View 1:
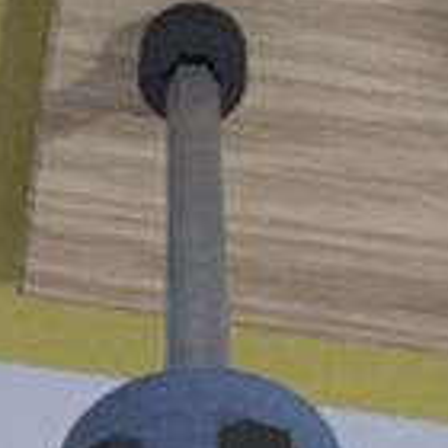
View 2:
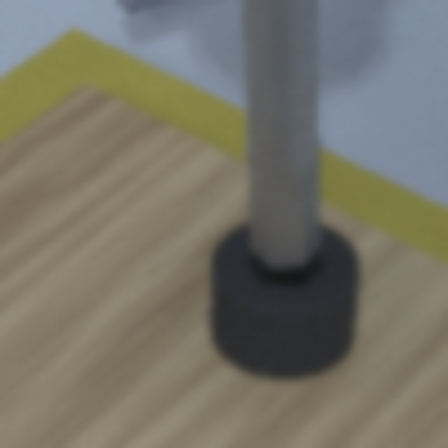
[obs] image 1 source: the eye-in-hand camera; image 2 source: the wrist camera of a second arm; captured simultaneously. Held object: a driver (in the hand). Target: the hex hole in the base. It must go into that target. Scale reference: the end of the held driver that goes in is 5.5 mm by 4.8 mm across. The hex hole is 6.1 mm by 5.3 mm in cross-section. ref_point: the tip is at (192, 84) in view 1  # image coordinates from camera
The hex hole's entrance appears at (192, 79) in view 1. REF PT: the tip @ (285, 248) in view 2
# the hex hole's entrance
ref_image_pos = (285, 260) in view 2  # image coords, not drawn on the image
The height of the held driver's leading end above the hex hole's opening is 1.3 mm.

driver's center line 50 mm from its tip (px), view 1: (198, 359)
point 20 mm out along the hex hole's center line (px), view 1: (189, 162)
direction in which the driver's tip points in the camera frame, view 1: [-0.03, -0.50, 0.87]
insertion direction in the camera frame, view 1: [-0.01, -0.46, 0.89]
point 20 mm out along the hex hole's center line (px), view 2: (294, 57)
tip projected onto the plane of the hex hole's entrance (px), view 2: (284, 260)
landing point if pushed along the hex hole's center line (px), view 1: (193, 79)
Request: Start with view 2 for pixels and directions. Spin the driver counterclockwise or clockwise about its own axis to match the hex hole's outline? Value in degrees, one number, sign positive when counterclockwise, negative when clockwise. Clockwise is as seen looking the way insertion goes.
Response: -10
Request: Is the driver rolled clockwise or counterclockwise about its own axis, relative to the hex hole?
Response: counterclockwise
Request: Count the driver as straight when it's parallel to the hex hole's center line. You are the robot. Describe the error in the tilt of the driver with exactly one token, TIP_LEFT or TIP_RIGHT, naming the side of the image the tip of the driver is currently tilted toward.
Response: TIP_RIGHT
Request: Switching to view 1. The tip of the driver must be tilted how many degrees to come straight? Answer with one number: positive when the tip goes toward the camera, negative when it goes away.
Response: -2°
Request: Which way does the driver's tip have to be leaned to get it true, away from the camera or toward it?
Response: Away
